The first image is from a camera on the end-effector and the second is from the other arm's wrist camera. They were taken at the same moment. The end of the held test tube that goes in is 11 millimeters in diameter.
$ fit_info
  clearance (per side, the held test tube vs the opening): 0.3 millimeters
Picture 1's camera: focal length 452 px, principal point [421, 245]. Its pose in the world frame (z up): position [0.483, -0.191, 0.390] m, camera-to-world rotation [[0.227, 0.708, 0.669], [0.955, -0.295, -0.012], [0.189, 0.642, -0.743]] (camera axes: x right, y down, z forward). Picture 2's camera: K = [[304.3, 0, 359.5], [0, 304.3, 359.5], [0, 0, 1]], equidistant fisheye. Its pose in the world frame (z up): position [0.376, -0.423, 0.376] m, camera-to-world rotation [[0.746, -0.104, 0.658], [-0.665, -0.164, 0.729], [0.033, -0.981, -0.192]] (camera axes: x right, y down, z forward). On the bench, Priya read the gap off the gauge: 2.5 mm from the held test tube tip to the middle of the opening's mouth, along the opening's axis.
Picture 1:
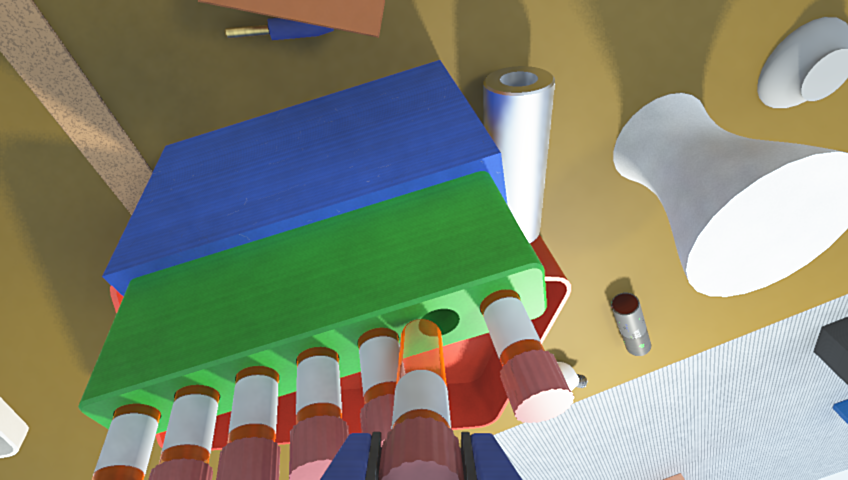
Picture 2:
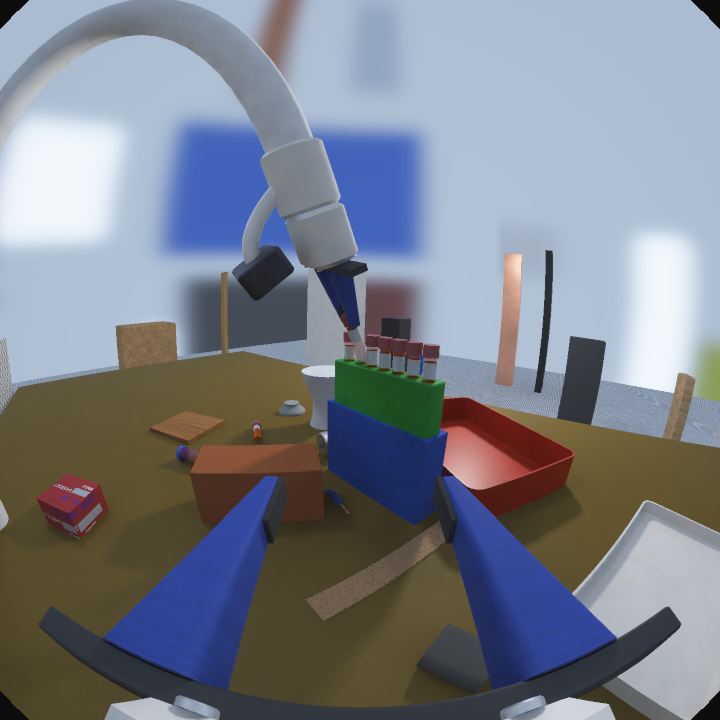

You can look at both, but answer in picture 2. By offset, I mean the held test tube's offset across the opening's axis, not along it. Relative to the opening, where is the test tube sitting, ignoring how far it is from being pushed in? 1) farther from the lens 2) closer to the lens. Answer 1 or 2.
2
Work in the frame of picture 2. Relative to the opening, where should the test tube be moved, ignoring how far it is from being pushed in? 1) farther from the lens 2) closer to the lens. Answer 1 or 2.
1
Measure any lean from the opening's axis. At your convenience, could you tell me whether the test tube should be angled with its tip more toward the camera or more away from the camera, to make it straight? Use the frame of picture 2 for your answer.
Toward
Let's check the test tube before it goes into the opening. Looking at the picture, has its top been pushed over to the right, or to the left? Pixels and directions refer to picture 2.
Left
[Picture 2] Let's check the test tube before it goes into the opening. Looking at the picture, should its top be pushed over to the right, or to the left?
Right
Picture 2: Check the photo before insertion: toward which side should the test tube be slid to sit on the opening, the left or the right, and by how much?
The left, 3.9 mm
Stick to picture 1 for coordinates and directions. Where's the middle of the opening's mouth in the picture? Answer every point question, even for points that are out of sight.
[439, 322]
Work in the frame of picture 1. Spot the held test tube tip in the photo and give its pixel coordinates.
[421, 336]
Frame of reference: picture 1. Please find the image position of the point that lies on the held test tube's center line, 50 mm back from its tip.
[421, 473]
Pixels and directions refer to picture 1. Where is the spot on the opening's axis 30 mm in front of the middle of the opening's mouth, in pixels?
[468, 425]
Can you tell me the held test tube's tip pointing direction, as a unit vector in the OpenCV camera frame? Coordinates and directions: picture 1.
[0.00, -0.25, 0.97]
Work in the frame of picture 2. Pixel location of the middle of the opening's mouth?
[360, 363]
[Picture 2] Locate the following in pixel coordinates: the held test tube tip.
[363, 361]
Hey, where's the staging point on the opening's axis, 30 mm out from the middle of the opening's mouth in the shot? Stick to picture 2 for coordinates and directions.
[361, 334]
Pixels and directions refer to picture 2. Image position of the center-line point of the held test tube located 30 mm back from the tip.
[355, 337]
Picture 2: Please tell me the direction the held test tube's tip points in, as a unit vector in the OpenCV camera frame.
[0.28, 0.80, 0.52]
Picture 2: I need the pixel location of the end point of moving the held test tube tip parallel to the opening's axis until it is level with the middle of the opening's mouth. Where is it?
[363, 364]
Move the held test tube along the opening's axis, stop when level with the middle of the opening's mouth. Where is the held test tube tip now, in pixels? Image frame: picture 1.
[419, 329]
